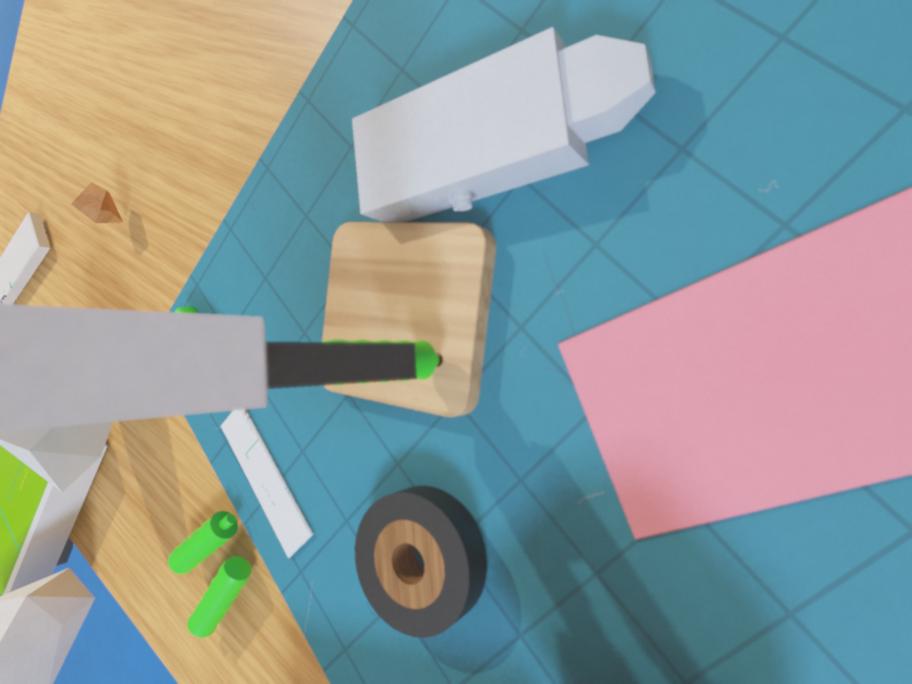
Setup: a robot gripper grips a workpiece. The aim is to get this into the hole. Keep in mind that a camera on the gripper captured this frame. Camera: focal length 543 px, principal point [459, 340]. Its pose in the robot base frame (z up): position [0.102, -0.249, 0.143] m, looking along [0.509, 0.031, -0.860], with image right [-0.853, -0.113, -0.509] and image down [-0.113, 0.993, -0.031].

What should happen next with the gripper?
Swing the workpiece's rear end 9 deg toward the viewer, pivoting on its tip. Then push it straight in.
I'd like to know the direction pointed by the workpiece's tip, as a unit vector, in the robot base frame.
[-0.15, -0.04, -0.99]
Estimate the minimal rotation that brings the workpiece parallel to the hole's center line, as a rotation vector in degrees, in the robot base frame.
[2, -9, 0]
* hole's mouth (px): [437, 359]
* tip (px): [433, 359]
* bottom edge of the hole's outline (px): [437, 367]
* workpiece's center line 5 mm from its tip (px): [422, 360]
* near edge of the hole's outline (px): [443, 359]
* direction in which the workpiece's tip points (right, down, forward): [0.64, 0.01, 0.77]
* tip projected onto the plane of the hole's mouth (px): [436, 359]
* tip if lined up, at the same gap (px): [433, 359]
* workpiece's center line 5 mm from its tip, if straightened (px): [424, 359]
